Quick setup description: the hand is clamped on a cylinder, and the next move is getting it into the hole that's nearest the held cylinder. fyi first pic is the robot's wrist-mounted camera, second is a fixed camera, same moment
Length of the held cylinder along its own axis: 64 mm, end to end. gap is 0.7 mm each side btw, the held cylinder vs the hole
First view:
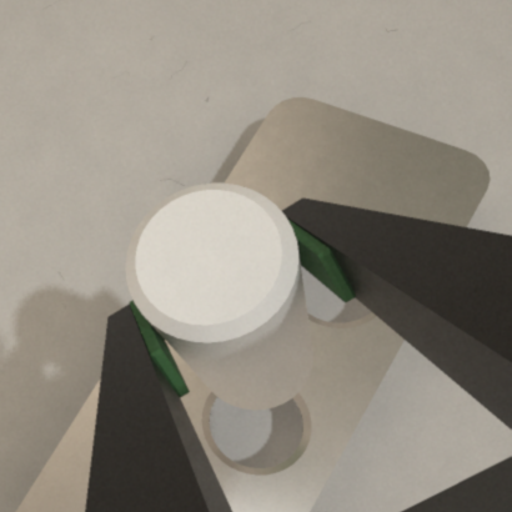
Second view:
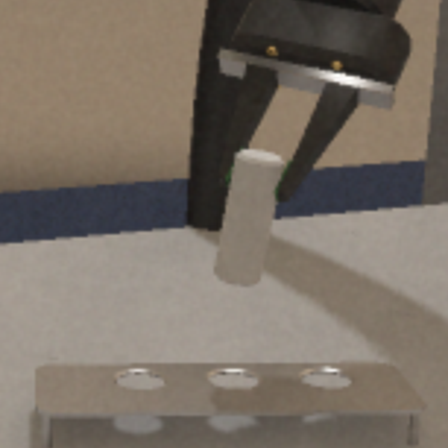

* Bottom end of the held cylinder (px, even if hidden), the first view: (254, 356)
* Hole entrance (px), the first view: (255, 422)
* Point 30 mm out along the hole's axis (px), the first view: (257, 395)
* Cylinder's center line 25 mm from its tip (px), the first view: (240, 327)
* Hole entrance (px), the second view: (234, 378)
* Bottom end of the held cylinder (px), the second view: (236, 279)
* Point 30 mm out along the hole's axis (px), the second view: (236, 322)
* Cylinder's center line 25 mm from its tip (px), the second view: (245, 232)
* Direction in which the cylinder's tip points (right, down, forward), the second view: [-0.13, 0.93, 0.34]
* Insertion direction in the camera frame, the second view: [0.00, 0.96, 0.29]
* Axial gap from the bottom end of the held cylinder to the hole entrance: 53.7 mm
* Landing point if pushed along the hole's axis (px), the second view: (231, 379)
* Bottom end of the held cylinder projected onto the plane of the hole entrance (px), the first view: (251, 413)
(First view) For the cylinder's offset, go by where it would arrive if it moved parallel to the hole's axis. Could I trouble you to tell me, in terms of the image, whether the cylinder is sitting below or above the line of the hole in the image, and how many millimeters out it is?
Above, 2.5 mm
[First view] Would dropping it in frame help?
Yes
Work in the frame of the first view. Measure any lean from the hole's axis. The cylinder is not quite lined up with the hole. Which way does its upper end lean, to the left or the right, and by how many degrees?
To the left, 7.1°
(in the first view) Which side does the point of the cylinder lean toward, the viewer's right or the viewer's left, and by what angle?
The viewer's right, 7.1°
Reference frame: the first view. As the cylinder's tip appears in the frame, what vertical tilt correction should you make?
Tip tilted down
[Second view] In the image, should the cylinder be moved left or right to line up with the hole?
Right
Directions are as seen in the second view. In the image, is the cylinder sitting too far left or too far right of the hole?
Left
